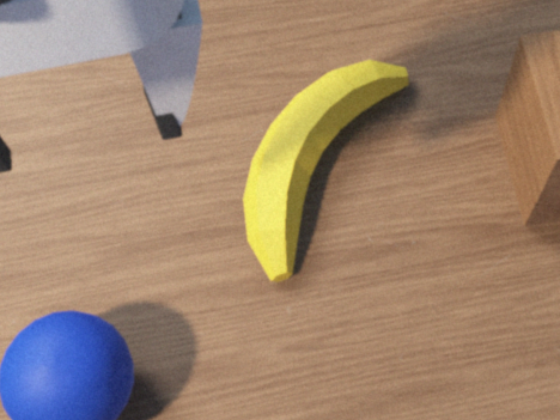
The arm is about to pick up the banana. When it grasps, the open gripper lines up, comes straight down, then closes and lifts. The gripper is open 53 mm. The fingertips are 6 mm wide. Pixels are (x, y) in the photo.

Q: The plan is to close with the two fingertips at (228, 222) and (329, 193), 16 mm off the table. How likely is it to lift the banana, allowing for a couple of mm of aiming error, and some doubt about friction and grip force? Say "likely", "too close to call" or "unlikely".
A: too close to call
